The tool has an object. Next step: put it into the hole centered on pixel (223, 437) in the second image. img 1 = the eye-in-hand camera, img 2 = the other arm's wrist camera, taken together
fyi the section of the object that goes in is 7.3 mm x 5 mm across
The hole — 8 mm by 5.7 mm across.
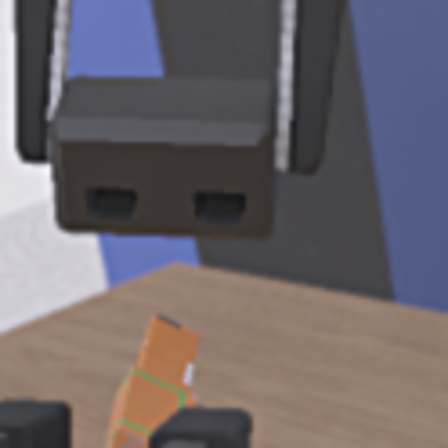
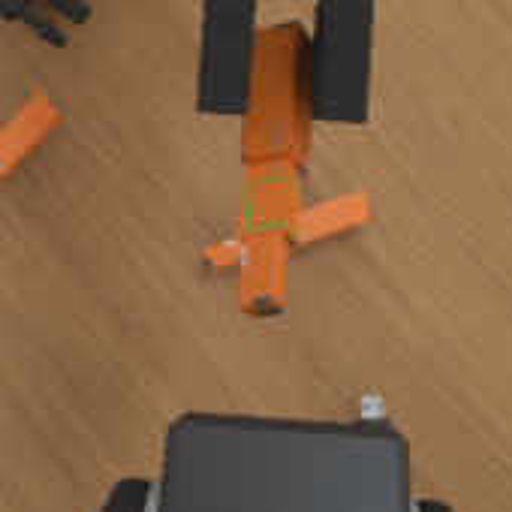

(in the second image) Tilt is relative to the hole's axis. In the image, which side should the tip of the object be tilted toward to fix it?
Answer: Right

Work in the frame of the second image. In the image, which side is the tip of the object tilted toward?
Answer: Left

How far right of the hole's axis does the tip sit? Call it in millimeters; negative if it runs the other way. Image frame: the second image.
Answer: 4.6

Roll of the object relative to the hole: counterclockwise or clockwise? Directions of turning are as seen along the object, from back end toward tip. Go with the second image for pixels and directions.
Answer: clockwise

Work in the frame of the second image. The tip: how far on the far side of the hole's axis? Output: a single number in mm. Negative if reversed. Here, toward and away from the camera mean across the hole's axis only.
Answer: 6.6

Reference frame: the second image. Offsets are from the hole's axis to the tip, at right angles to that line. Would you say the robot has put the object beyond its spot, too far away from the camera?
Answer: Yes
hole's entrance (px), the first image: (219, 208)
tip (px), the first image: (171, 335)
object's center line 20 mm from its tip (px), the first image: (148, 429)
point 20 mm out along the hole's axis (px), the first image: (205, 285)
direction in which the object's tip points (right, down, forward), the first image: [0.06, -0.64, 0.77]
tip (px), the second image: (261, 310)
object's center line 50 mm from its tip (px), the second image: (282, 70)
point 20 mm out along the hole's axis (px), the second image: (233, 309)
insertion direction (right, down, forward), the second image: [-0.06, 0.77, -0.63]
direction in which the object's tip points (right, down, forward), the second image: [-0.09, 0.77, -0.63]
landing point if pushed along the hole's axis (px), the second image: (252, 452)
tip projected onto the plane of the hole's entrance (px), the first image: (190, 244)
